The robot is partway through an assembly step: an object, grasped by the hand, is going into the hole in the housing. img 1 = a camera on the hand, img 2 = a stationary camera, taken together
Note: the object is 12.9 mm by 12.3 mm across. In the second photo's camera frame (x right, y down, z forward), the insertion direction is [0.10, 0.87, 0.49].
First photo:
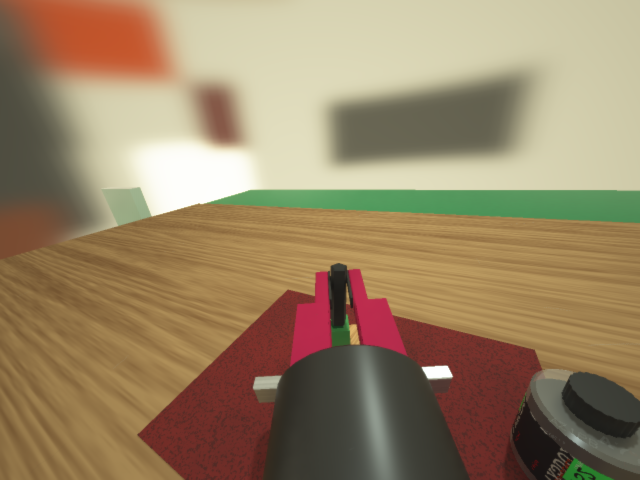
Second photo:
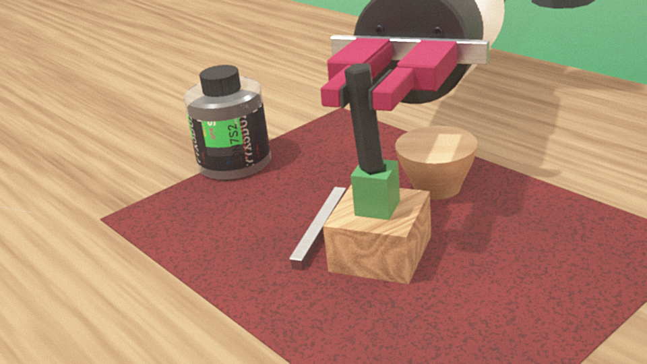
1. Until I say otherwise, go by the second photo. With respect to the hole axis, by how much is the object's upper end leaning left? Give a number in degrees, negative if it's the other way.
+4
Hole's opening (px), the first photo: (337, 322)
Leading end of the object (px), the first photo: (338, 322)
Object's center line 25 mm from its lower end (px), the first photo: (338, 297)
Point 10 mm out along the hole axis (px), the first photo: (336, 313)
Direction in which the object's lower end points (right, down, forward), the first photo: [0.02, 0.92, 0.40]
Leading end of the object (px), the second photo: (372, 167)
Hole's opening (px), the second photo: (374, 168)
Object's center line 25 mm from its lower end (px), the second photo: (366, 122)
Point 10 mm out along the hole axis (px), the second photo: (373, 150)
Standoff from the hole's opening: 0.5 mm
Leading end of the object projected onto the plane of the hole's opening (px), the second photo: (372, 168)
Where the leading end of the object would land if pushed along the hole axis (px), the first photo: (338, 322)
